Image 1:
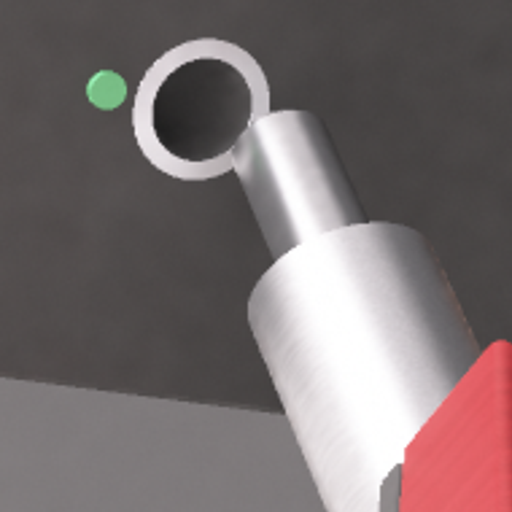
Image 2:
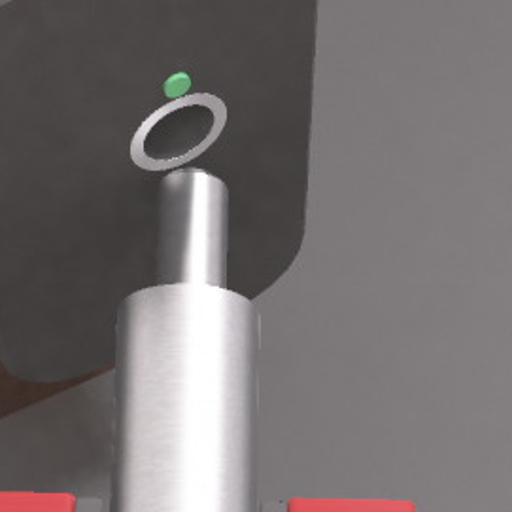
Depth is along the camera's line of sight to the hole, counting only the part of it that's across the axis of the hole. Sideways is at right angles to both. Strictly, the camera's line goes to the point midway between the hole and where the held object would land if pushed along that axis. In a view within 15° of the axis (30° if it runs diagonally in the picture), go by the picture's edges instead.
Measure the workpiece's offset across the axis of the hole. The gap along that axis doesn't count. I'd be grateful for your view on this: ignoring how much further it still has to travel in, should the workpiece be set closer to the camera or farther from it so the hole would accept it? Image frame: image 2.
closer
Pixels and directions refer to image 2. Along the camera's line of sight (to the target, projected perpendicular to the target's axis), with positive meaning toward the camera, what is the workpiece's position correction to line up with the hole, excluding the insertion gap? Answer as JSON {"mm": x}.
{"mm": 3.5}
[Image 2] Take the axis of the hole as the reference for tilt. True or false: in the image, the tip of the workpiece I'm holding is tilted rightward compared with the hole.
True
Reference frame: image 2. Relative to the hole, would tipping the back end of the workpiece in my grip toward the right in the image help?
Yes
